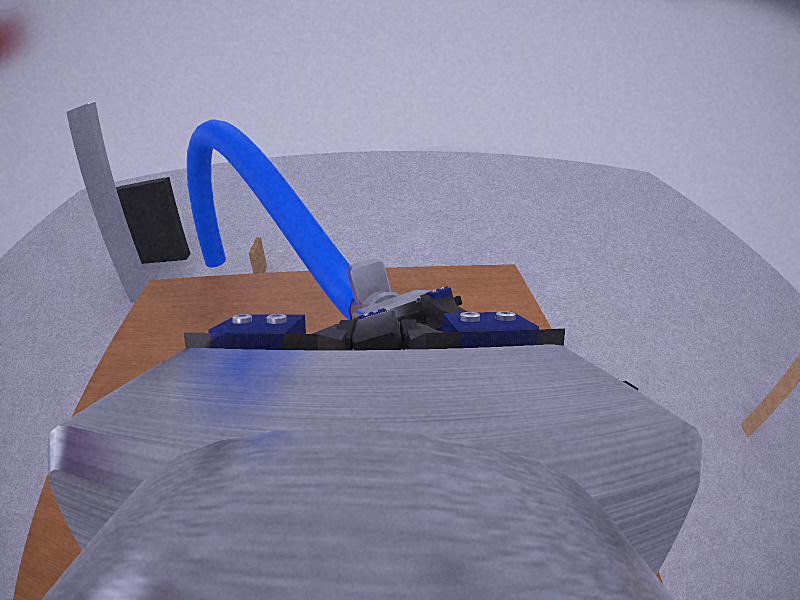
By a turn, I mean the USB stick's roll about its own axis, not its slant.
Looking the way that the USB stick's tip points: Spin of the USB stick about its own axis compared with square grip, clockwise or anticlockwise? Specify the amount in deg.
Anticlockwise, 15°

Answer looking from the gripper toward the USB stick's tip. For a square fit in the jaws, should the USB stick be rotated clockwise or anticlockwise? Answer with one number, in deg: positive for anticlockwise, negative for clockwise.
-15

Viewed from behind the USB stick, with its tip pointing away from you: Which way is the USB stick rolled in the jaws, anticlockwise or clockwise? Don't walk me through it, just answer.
Anticlockwise
